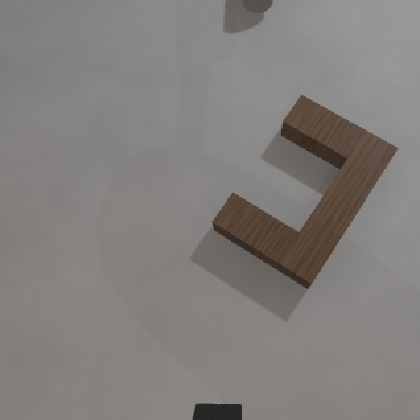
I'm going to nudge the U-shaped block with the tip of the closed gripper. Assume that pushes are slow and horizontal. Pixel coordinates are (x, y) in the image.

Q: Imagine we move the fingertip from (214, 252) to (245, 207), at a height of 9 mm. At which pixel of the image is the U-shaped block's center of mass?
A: (314, 195)

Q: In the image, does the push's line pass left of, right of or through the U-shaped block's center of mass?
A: Left of it

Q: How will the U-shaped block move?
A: It slides, and turns clockwise by about 15° (seen from above).
